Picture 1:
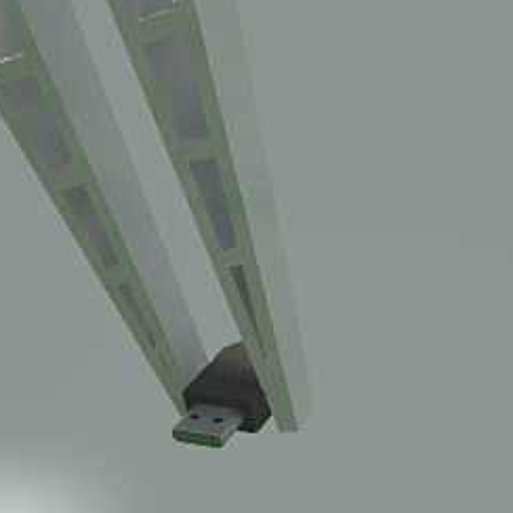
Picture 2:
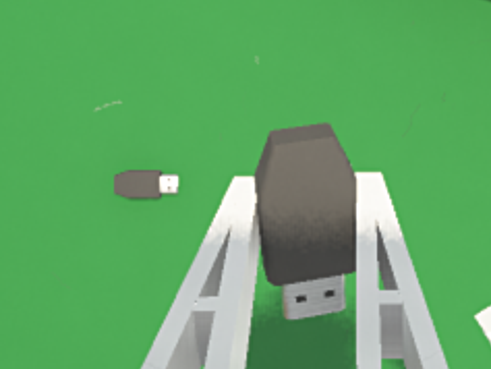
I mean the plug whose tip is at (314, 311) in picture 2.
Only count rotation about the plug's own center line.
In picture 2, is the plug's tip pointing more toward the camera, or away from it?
Away

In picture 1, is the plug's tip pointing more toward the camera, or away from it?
Toward

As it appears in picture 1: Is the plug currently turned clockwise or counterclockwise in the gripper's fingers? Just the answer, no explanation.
Clockwise
